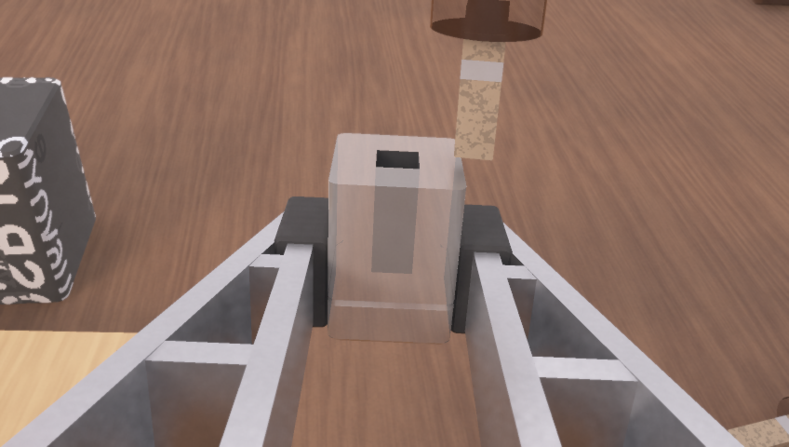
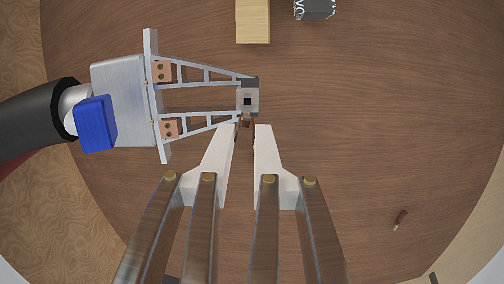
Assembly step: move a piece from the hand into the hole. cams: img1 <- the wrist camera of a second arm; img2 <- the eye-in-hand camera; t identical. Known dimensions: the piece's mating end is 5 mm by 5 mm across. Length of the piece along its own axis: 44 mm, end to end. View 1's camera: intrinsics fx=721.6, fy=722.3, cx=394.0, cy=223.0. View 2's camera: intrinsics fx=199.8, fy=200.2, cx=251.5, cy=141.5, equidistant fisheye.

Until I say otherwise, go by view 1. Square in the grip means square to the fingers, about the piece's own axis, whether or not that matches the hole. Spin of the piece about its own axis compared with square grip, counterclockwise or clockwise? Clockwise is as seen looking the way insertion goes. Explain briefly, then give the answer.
Across its tip, its midline runs from (455, 149) to (493, 153)
Square in the fingers, that would run from (455, 151) to (493, 152)
So it's rolled about 8° clockwise
=> Clockwise
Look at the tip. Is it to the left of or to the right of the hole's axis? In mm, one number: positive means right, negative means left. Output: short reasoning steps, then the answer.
Tip at (474, 151), hole at (397, 159)
Gap along the axis ≈ 1.7 mm
Pushed straight in, it lands at (472, 163)
Its miss has a component of 75.1 px right
Scale that way ≈ 7.55 px/mm
Offset = 75.1 / 7.55 = 9.9 mm
=> 9.9
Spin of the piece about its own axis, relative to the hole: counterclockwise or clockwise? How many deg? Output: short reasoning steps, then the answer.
Across its tip, its midline runs from (455, 149) to (493, 153)
Matched to the hole, that would run from (455, 151) to (493, 152)
So it's rolled about 8° clockwise
=> 8° clockwise
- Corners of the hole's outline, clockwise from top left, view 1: (376, 150), (418, 152), (419, 169), (375, 167)
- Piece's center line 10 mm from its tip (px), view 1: (481, 77)
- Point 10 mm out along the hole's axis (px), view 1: (401, 86)
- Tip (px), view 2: (246, 114)
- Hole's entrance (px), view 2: (247, 101)
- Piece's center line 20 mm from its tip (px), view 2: (245, 124)
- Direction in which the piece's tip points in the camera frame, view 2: [0.01, -0.45, 0.89]
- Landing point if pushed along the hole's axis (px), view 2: (246, 114)
